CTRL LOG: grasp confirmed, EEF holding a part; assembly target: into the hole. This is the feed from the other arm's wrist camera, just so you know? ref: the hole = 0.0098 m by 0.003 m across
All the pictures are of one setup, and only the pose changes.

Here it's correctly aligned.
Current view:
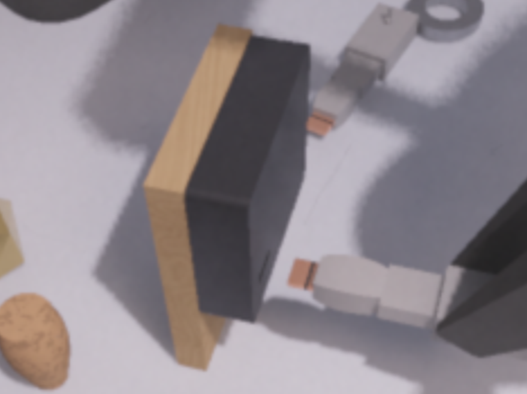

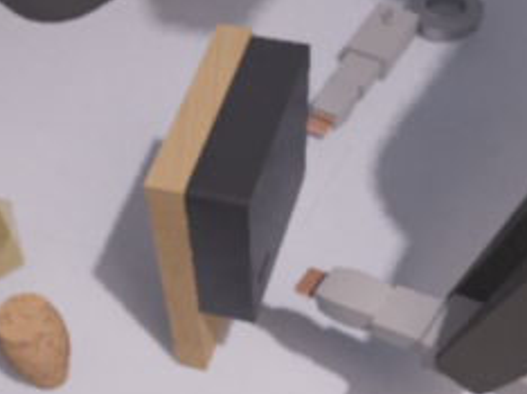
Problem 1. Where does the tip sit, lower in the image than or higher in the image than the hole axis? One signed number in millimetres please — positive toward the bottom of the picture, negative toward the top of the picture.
+1

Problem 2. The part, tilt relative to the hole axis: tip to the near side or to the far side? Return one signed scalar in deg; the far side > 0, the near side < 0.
+18

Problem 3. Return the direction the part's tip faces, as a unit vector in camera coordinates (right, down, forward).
[-0.81, -0.39, 0.44]

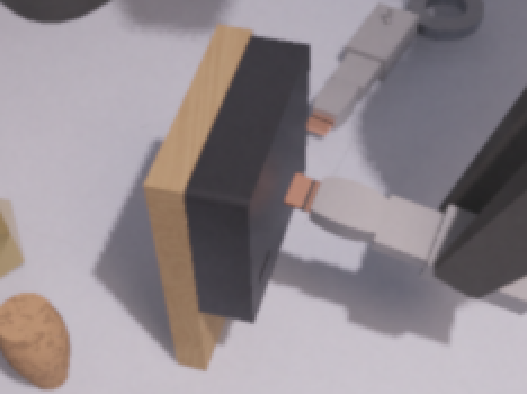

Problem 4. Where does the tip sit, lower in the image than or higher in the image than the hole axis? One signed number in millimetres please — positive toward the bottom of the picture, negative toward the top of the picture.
-21

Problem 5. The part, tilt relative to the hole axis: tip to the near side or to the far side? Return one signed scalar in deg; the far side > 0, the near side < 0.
-5

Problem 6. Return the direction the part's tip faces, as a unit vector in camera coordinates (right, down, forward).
[-0.93, -0.36, 0.07]

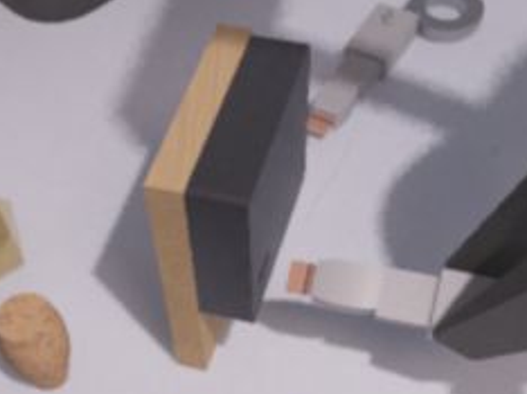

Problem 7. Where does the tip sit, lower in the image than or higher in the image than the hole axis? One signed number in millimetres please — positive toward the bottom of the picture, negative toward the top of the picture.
+1

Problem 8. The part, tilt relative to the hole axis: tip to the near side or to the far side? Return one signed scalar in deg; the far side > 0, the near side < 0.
-3

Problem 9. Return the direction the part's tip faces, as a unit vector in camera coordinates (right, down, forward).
[-0.97, -0.22, 0.13]

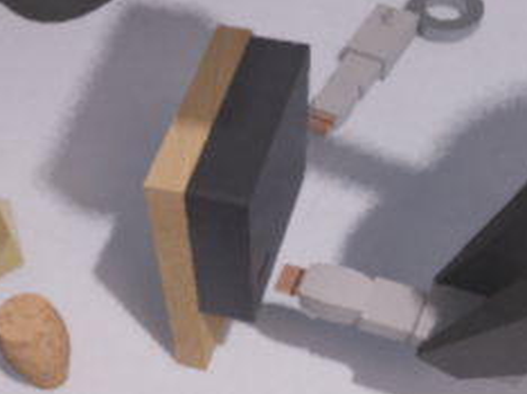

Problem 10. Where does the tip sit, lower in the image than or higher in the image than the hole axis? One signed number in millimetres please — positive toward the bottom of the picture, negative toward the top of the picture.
+2

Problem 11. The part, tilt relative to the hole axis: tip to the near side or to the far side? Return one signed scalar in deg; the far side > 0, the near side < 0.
+4

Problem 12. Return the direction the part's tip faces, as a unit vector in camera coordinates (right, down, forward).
[-0.92, -0.31, 0.23]
